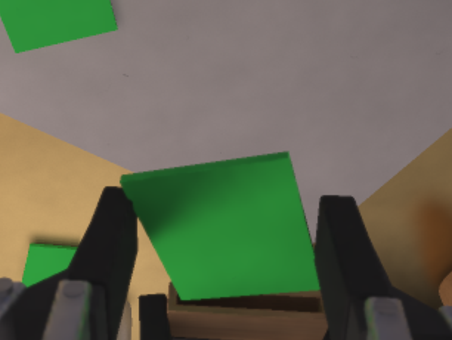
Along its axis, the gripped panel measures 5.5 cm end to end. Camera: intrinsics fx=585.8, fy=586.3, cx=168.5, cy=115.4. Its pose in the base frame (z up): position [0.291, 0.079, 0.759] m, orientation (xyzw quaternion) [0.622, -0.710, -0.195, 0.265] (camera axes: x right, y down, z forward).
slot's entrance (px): (248, 300)
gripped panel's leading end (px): (250, 291)
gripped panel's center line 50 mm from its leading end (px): (206, 181)
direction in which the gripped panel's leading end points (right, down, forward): [0.30, 0.74, 0.60]
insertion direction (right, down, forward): [0.05, 0.63, 0.78]
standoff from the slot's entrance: 7.7 mm
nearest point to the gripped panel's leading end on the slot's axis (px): (249, 290)
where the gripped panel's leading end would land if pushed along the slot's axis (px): (248, 301)
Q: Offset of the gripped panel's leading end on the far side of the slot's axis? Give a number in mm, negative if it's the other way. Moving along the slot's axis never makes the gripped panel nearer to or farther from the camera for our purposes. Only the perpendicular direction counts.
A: -0.3
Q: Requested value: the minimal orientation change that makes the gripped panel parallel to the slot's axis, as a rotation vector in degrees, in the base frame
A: [3, -13, -13]
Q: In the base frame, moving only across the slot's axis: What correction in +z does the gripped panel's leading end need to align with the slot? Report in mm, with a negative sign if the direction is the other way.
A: -0.4
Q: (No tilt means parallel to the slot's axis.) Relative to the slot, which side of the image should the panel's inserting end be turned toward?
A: Left
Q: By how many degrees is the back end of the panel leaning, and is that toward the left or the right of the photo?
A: 17°, toward the left.
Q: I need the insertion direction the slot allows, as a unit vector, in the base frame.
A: [-0.98, 0.00, -0.22]
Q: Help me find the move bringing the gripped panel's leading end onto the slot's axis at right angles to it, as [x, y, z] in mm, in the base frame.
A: [0.1, 0.1, -0.4]
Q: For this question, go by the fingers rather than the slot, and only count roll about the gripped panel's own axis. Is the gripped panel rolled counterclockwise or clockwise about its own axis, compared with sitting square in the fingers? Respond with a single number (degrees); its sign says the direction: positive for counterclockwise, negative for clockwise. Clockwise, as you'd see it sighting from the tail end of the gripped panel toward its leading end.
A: -1
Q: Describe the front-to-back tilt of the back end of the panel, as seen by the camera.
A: Leaning away from the camera
